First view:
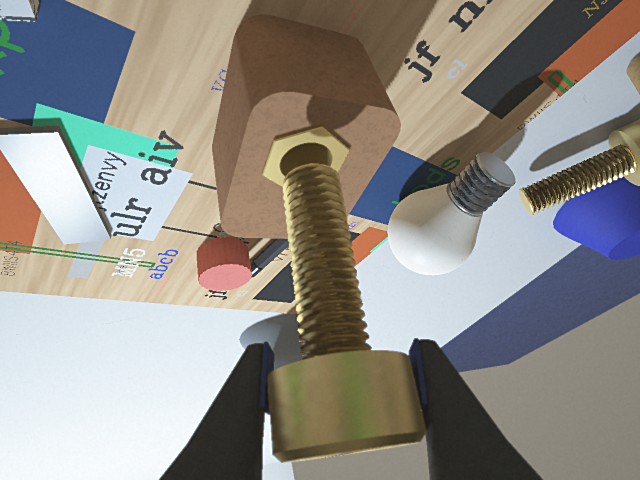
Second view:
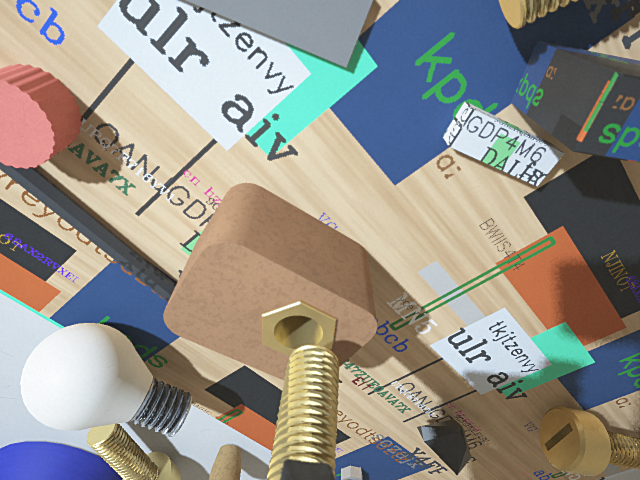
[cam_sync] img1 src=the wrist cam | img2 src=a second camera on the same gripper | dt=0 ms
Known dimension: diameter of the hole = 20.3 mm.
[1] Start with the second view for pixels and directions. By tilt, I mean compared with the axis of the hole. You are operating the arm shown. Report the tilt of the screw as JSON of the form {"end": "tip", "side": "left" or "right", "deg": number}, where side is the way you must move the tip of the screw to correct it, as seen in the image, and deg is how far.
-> {"end": "tip", "side": "left", "deg": 3}
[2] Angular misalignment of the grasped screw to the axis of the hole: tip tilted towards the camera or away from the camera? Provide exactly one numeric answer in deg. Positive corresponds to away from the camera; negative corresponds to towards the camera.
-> 6
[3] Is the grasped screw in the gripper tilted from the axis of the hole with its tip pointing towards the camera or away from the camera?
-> Away
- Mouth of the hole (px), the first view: (306, 163)
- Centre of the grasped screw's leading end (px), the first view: (311, 180)
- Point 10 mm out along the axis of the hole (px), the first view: (312, 182)
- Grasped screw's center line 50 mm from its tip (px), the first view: (331, 322)
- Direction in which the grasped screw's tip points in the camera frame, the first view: [-0.13, -0.87, 0.48]
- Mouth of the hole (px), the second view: (298, 333)
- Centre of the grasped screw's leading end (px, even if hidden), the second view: (313, 362)
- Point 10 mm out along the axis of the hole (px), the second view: (296, 352)
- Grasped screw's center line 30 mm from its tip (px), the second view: (306, 432)
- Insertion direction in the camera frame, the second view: [0.02, -0.57, 0.82]
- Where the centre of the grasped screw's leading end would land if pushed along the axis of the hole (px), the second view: (314, 333)
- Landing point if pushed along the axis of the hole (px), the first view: (302, 150)
